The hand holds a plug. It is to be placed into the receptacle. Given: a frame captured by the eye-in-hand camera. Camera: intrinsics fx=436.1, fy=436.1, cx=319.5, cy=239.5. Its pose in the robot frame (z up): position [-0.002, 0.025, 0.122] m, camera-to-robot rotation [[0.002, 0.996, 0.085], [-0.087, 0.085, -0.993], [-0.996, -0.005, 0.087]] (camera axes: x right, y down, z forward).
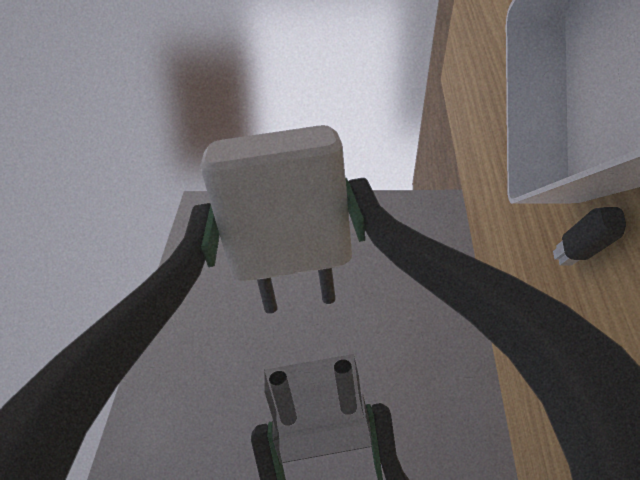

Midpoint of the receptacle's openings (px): (310, 372)
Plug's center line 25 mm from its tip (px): (288, 242)
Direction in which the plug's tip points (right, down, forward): [0.11, 0.82, 0.56]
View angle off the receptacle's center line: 41°
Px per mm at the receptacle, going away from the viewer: 2.7
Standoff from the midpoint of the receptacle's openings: 6 mm
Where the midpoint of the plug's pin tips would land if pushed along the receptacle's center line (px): (303, 319)
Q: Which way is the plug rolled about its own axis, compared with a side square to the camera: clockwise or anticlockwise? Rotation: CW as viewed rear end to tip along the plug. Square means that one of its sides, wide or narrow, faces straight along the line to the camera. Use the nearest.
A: Clockwise
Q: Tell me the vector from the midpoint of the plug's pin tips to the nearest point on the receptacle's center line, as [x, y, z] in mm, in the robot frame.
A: [10.2, 19.5, -4.5]
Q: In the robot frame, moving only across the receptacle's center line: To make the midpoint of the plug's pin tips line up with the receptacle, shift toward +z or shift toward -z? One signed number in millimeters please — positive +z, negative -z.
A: -4
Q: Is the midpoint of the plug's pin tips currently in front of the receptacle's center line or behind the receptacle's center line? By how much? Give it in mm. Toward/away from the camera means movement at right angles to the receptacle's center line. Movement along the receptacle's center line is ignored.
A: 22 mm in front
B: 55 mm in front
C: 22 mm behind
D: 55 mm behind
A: C
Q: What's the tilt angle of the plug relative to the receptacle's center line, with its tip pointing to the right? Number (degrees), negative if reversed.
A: -1
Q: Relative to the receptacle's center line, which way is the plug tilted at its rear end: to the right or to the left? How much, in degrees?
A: Right, 1°
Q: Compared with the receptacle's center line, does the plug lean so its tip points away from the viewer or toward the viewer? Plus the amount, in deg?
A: Away, 1°
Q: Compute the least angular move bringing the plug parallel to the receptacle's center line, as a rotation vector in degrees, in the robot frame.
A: [1, 1, 1]
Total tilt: 2°
